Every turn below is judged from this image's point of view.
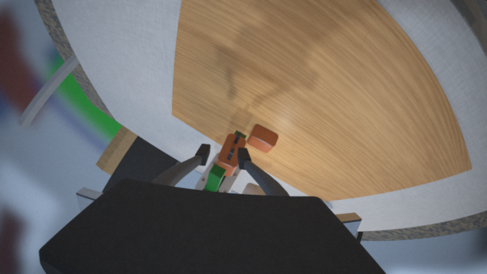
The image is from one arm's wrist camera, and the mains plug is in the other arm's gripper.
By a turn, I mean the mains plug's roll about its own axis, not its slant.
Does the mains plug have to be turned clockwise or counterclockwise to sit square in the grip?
Clockwise
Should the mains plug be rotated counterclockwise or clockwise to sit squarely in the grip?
Clockwise
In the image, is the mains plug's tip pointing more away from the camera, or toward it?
Toward
